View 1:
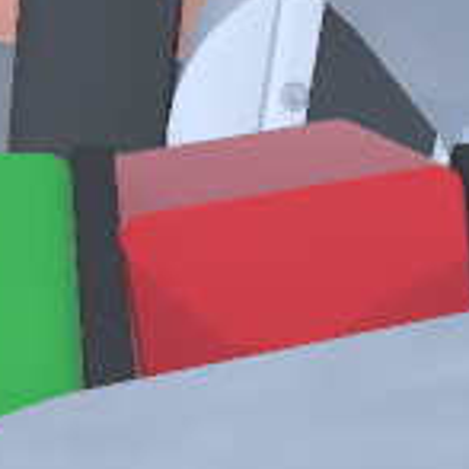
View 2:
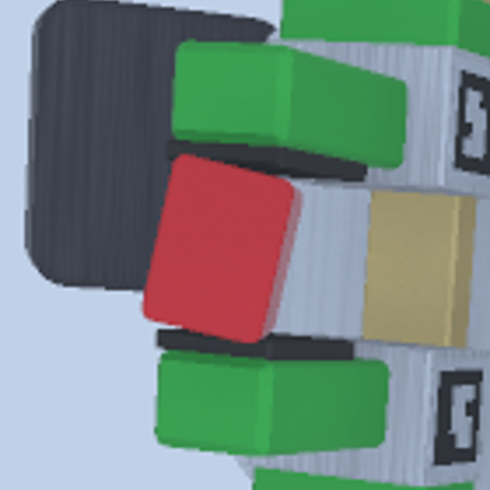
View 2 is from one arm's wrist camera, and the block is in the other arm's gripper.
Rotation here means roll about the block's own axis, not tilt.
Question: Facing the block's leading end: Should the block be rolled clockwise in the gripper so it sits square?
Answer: No
